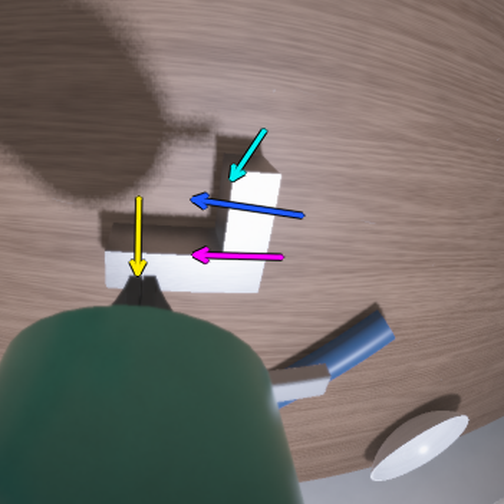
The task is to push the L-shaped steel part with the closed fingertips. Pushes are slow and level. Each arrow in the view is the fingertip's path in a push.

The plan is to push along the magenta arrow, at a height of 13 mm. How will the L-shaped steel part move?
It slides, and turns clockwise by about 25° (seen from above).

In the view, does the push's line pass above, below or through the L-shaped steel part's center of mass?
Below it

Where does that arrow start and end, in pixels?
From (281, 257) to (194, 254)
